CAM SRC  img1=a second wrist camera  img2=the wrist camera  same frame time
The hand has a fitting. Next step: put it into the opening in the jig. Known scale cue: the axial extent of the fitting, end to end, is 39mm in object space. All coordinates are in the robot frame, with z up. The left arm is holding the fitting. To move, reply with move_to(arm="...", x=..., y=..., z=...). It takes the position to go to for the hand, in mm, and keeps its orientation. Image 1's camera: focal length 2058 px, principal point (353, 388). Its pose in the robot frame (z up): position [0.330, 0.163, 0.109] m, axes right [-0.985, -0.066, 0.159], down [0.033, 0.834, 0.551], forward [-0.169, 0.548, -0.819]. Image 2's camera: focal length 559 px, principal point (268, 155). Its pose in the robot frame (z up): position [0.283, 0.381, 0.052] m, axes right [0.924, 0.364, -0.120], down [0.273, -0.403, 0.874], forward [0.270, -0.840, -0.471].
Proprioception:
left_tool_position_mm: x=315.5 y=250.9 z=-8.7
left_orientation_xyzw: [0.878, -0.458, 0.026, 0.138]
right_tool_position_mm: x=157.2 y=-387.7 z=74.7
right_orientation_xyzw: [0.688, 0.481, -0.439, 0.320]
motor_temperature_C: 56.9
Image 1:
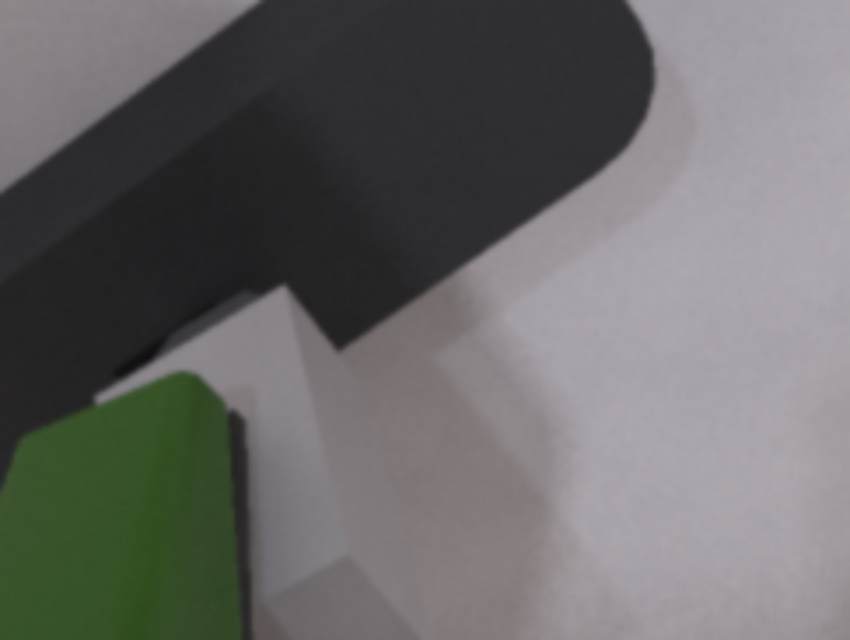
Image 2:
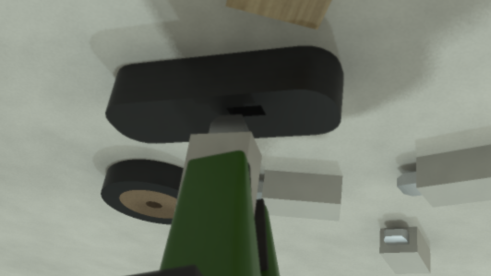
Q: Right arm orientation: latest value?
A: [0.688, 0.481, -0.439, 0.320]
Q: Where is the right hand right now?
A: x=157.2 y=-387.7 z=74.7
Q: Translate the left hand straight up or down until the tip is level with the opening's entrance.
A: move_to(arm="left", x=315.5, y=250.9, z=-10.0)
